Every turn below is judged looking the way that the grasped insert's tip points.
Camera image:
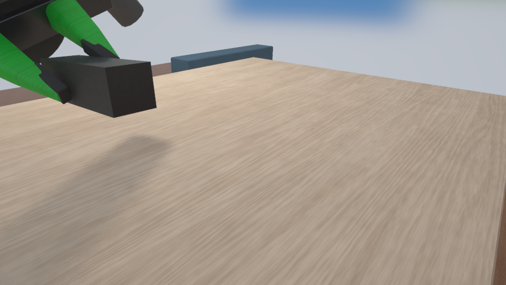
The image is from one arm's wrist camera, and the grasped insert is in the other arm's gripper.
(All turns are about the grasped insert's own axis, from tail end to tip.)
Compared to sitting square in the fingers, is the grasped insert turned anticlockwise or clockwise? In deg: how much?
anticlockwise, 21 degrees
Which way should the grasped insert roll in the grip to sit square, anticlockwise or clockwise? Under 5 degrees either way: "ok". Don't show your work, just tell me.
clockwise
